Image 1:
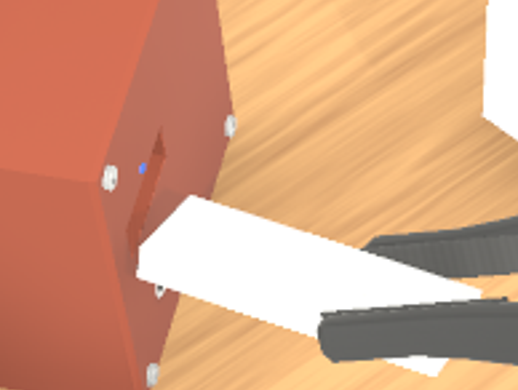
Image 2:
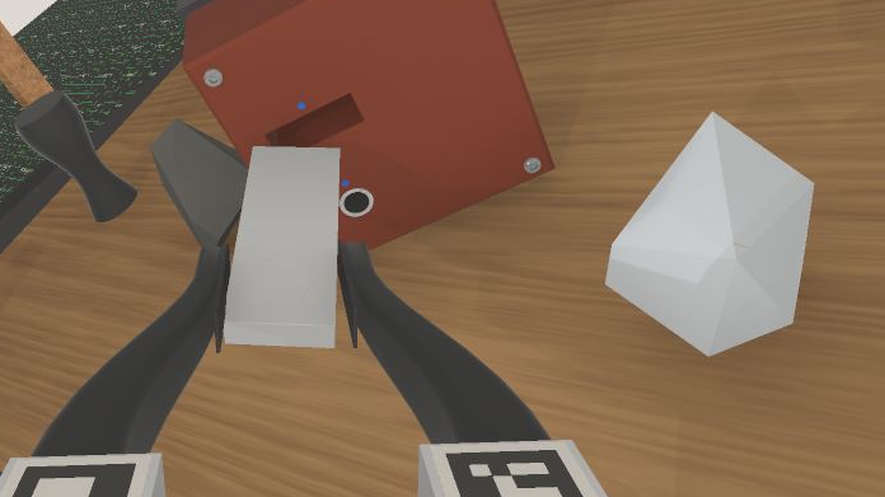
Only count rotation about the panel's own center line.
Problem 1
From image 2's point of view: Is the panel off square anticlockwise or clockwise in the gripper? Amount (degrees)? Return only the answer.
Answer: 0°

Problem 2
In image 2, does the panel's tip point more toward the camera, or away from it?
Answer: Away
